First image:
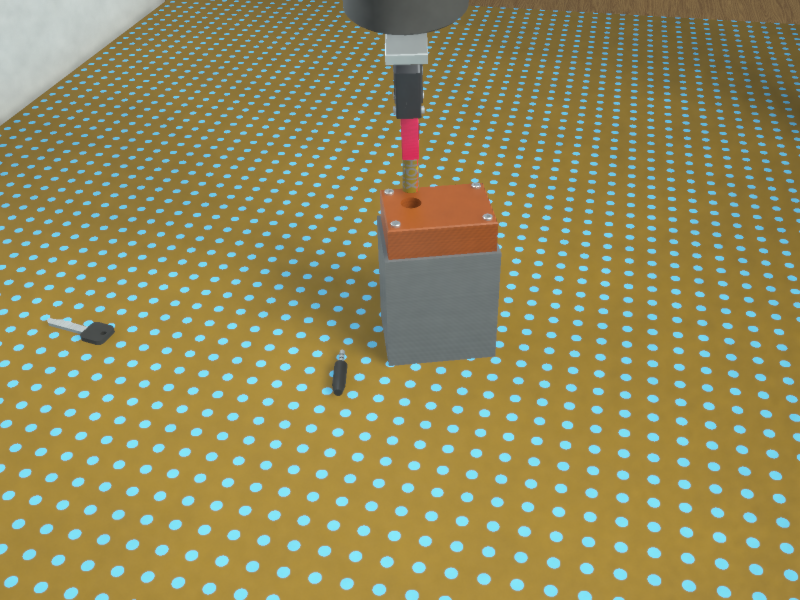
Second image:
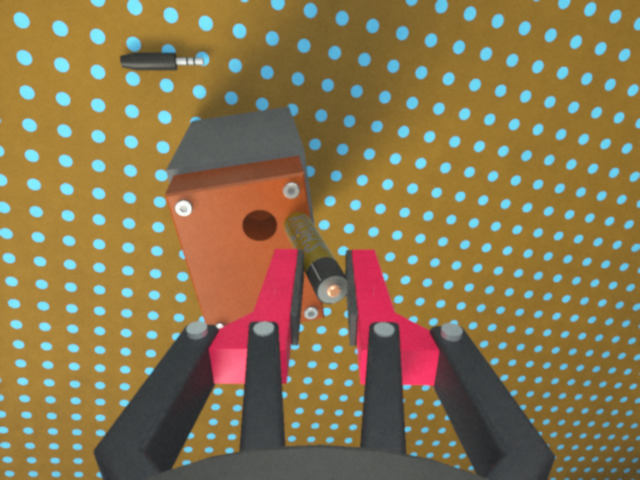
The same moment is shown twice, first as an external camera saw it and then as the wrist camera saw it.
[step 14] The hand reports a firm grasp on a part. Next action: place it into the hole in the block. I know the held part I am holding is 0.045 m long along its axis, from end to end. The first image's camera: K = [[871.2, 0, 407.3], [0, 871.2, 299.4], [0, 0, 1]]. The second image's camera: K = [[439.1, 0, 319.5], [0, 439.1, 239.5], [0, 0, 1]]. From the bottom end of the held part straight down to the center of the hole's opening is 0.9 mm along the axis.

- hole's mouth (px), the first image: [411, 202]
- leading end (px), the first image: [410, 190]
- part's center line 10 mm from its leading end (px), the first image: [410, 175]
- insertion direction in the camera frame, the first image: [0.02, 0.80, 0.60]
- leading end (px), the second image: [296, 224]
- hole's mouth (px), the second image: [259, 225]
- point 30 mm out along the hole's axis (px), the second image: [261, 267]
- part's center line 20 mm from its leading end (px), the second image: [311, 249]
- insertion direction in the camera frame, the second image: [-0.13, -0.47, 0.87]
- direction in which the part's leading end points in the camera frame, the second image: [-0.29, -0.46, 0.84]
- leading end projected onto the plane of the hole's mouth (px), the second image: [296, 223]
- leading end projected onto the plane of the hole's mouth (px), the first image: [410, 191]
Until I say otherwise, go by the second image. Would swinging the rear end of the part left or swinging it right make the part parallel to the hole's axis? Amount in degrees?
8.8° left
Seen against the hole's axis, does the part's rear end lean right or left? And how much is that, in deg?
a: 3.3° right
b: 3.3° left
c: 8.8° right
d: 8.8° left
c
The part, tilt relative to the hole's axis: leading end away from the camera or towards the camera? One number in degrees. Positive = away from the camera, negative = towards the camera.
-1.4
